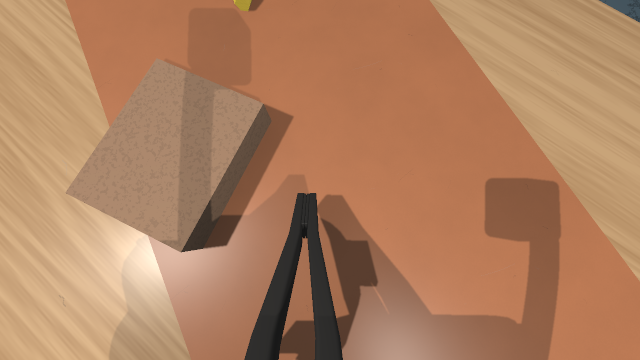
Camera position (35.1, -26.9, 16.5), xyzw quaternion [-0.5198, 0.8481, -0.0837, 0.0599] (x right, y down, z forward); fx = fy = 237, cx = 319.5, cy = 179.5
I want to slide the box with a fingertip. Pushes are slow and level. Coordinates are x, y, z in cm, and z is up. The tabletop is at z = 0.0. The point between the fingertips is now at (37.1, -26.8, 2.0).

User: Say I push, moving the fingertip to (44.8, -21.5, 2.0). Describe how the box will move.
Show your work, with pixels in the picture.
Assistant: The push goes from (307, 200) to (182, 132).
In the picture, it goes mostly left.
The center of mass is at (179, 153). Projected to the push's height, it's at (172, 149).
The push's line passes above the center of mass.
Pushing left, above the center of mass, turns it counterclockwise.
Answer: It slides, and turns counterclockwise by about 20° (seen from above).
